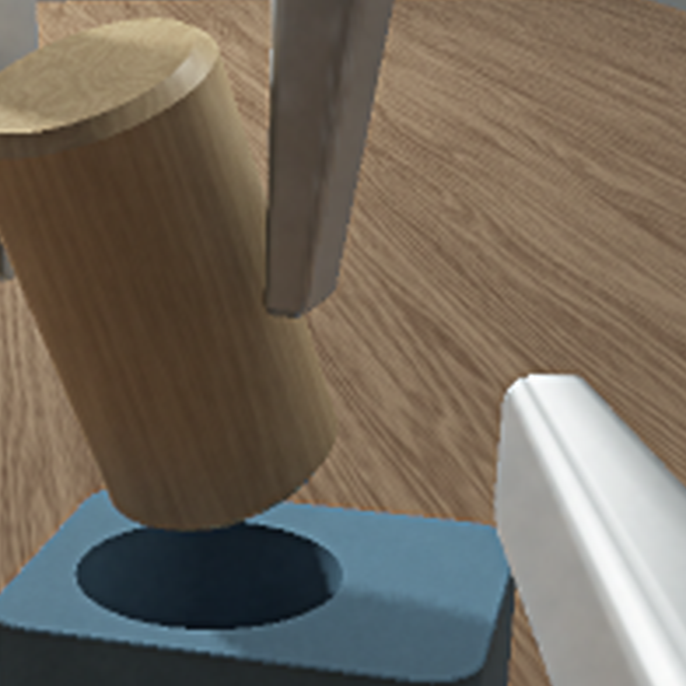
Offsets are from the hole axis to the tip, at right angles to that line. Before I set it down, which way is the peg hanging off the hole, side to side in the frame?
Right
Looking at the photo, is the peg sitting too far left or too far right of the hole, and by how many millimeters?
Too far right, 2.0 mm
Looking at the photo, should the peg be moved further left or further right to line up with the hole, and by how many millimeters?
Further left, 2.0 mm
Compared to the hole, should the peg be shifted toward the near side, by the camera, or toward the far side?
Toward the near side, 5.9 mm.
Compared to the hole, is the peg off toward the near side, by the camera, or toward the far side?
Toward the far side, 5.9 mm.
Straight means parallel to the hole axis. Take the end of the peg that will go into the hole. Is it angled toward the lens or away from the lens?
Away from the lens
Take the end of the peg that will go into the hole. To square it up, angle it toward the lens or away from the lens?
Toward the lens
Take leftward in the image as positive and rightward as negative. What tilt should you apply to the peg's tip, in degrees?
18°
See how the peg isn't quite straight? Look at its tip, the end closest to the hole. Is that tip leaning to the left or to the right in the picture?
Right
